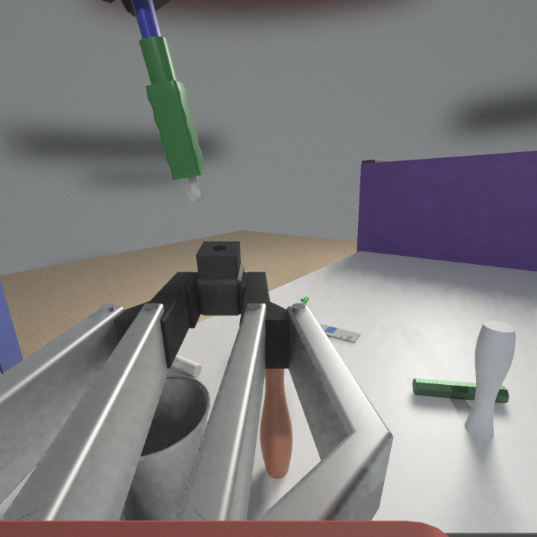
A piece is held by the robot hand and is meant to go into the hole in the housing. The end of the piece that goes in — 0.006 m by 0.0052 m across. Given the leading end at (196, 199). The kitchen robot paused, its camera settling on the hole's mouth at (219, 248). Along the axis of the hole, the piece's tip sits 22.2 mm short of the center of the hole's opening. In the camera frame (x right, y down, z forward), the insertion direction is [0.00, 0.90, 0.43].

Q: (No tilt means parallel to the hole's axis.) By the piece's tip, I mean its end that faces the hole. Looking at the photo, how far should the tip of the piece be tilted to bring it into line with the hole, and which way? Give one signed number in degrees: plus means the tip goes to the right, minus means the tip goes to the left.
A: -9°
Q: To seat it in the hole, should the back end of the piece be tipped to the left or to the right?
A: right
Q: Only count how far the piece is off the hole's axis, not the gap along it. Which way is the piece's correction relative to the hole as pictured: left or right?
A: Right
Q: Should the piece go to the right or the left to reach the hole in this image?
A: The right
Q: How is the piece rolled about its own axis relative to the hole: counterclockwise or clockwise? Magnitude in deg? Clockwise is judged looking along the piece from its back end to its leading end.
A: Can't tell exactly from this view: probably between 12 degrees clockwise and 20 degrees counterclockwise. A closer look or another angle would help.
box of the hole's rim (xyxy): [211, 245, 226, 250]
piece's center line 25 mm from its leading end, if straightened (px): (189, 133)
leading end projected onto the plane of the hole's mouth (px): (201, 248)
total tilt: 9 degrees
